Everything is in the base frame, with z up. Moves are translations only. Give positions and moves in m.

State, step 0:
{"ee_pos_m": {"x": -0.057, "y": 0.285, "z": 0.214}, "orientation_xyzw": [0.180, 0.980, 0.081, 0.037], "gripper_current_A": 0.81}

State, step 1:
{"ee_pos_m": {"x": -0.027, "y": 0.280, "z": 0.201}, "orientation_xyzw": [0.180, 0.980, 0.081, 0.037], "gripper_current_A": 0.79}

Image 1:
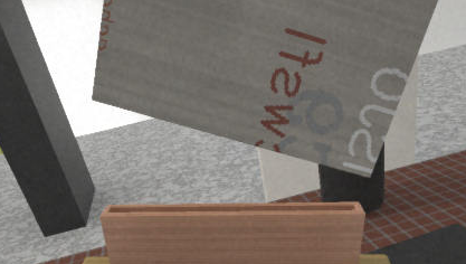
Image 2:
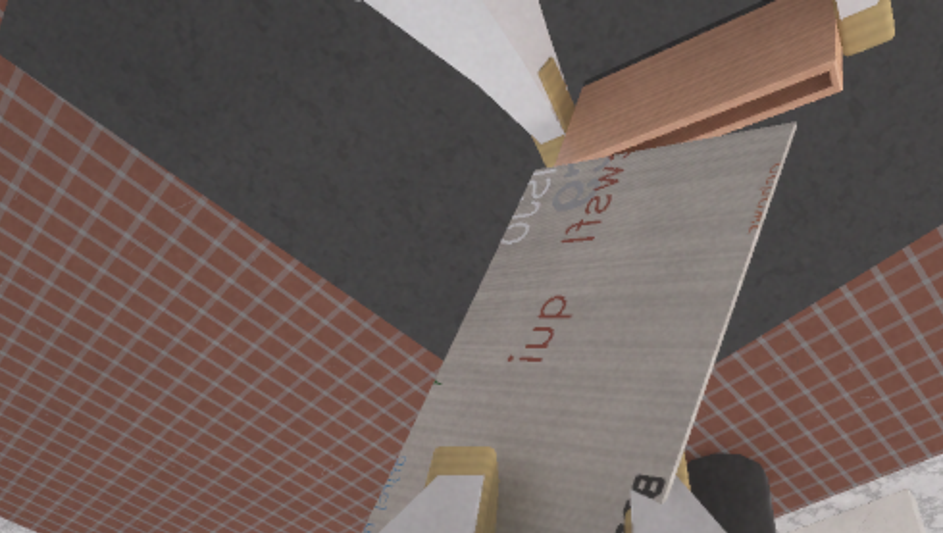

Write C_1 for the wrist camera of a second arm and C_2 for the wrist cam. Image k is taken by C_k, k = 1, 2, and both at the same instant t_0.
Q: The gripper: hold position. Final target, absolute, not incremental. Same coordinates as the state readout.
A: {"x": -0.027, "y": 0.280, "z": 0.201}

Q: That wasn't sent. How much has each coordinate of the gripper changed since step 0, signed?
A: {"x": 0.030, "y": -0.005, "z": -0.013}

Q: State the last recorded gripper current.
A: 0.79 A
